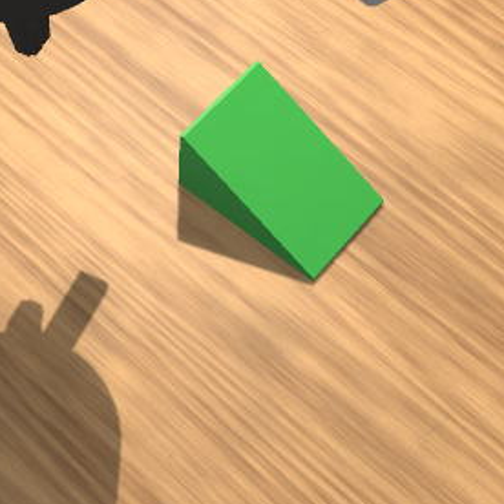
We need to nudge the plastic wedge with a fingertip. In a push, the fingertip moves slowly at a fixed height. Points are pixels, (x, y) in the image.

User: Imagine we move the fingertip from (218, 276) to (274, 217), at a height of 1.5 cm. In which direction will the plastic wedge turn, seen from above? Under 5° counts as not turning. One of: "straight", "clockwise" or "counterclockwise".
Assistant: counterclockwise
